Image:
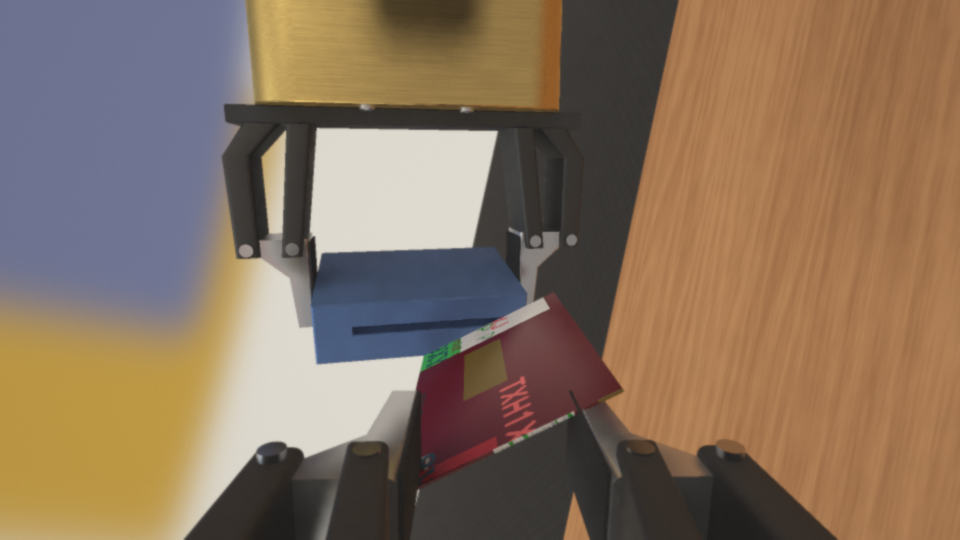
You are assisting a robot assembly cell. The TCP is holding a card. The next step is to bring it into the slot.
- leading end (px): [488, 325]
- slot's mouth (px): [431, 326]
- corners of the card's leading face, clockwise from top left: [427, 354], [550, 293], [551, 295], [428, 356]
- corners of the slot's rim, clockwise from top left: [352, 327], [505, 317], [505, 324], [353, 335]
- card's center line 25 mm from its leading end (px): [491, 347]
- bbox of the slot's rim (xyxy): [352, 317, 505, 335]
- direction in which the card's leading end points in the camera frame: [-0.04, -0.19, 0.98]
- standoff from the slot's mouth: 3.4 mm
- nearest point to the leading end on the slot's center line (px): [433, 330]
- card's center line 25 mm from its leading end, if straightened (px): [505, 360]
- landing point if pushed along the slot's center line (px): [486, 321]

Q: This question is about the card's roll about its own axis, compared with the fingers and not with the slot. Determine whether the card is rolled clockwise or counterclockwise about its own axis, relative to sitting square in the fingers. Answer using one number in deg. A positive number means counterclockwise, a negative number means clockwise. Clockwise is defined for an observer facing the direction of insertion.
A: 27

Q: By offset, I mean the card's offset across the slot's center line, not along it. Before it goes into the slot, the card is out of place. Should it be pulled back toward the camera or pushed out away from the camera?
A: Pulled back

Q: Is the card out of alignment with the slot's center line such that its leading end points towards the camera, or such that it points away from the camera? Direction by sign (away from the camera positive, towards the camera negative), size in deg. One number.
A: 14

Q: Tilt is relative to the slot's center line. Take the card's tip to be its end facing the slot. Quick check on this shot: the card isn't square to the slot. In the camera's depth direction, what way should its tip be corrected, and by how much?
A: Toward the camera, 14°

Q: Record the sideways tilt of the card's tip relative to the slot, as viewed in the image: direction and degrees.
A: Right, 7°

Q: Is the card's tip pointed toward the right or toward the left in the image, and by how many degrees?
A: Toward the right, 7°

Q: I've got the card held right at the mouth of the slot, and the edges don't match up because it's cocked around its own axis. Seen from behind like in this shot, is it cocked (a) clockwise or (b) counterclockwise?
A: b
